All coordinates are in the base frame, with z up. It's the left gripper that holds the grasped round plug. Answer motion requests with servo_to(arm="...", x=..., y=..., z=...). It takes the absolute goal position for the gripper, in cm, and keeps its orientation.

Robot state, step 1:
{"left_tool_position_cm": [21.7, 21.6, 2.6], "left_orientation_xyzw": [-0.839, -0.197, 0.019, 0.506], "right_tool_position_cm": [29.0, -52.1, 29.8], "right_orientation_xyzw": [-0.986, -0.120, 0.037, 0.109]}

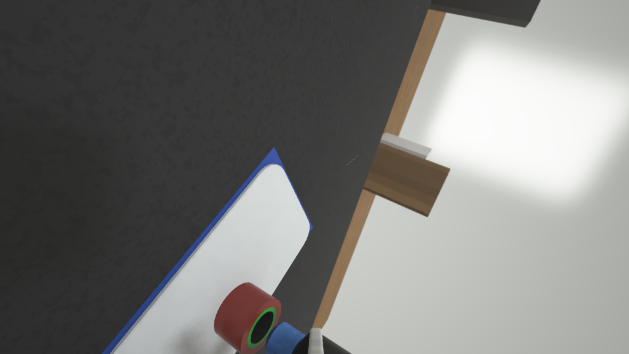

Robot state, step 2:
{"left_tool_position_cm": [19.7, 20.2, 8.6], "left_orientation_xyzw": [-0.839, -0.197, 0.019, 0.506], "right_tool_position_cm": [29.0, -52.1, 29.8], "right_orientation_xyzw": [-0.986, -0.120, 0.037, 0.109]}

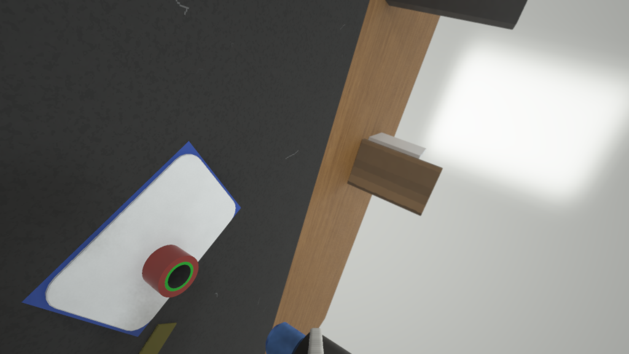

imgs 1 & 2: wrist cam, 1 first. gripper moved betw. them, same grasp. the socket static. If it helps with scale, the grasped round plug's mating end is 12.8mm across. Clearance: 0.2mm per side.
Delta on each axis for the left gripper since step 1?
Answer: [-2.0, -1.4, 6.0]
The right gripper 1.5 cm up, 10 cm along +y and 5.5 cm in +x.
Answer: servo_to(arm="right", x=34.5, y=-42.1, z=31.3)
